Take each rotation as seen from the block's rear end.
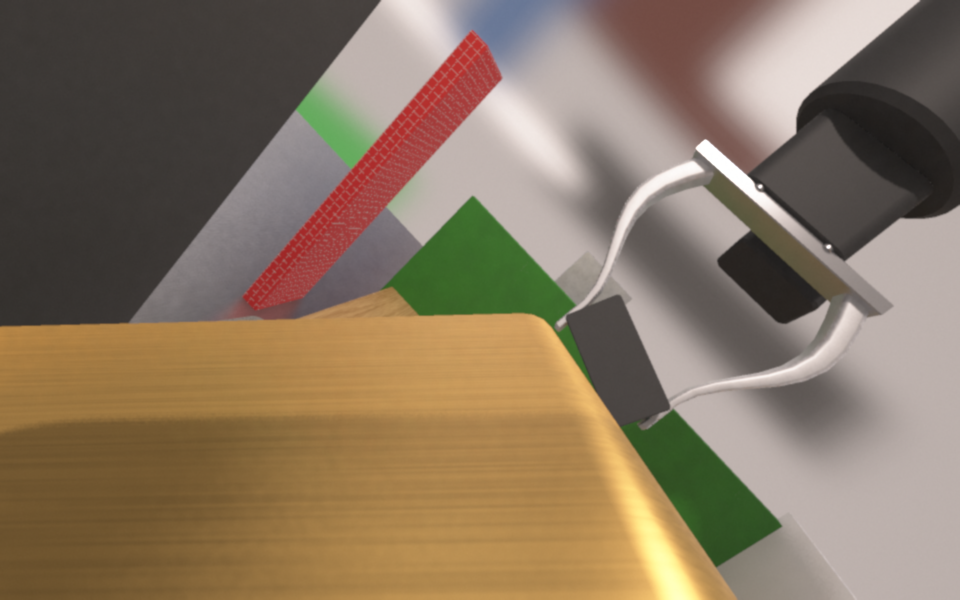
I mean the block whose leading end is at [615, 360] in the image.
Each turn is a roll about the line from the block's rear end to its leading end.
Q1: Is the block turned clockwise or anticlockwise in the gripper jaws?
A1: anticlockwise
